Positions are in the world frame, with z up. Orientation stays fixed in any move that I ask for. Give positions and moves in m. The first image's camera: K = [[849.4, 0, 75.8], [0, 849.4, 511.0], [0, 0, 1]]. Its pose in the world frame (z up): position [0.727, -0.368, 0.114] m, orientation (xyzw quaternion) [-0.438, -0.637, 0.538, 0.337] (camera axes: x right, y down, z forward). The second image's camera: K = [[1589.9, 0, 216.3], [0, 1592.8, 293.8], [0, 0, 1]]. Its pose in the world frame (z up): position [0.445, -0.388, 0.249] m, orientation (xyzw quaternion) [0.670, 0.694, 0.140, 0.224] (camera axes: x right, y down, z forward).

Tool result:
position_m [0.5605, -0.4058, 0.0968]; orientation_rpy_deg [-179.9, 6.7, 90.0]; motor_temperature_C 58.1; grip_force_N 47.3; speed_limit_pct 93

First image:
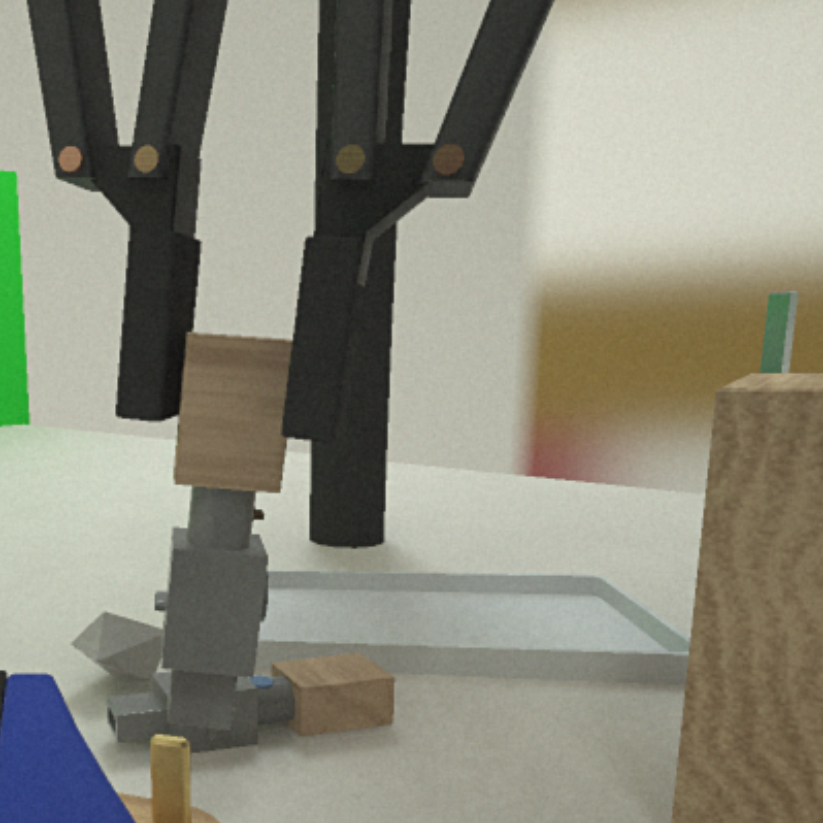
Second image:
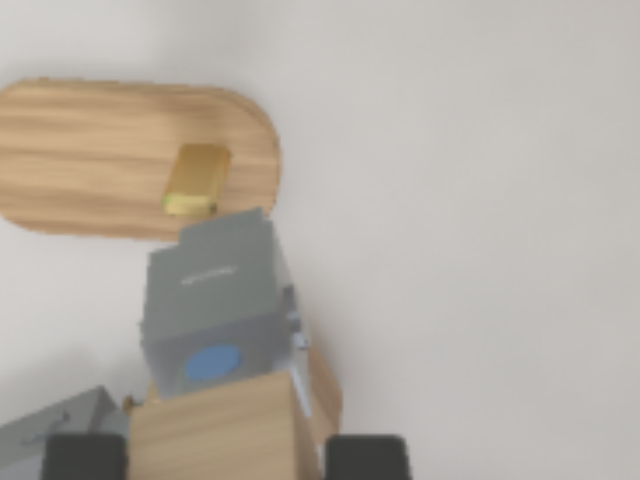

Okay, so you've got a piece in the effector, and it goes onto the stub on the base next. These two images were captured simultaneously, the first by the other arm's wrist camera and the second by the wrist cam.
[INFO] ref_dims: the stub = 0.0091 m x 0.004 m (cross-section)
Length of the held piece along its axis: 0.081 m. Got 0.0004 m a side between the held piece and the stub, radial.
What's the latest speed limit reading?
93%
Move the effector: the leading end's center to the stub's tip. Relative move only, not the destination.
[-0.0015, -0.0071, -0.0064]
